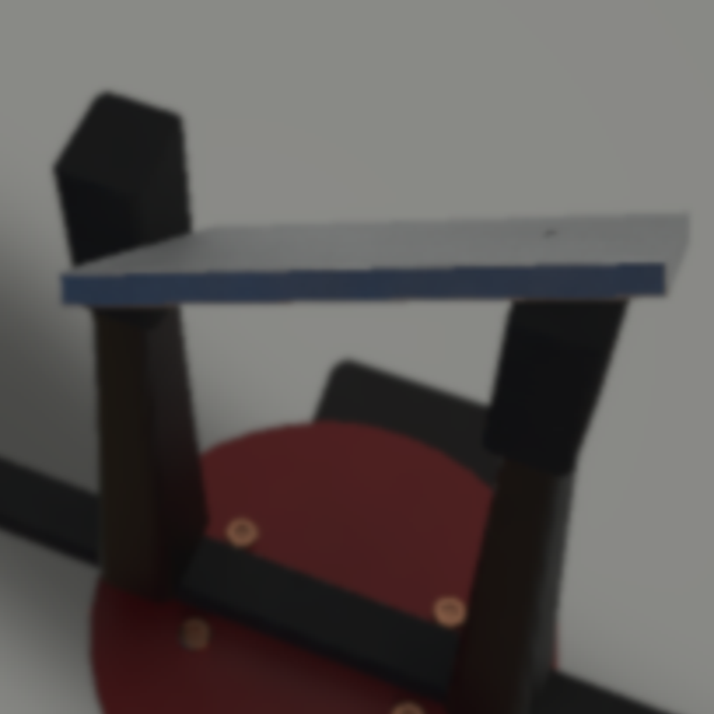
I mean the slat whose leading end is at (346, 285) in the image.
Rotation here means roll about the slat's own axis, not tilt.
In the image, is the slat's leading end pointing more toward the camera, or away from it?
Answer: Toward

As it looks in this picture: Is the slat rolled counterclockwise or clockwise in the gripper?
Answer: Counterclockwise
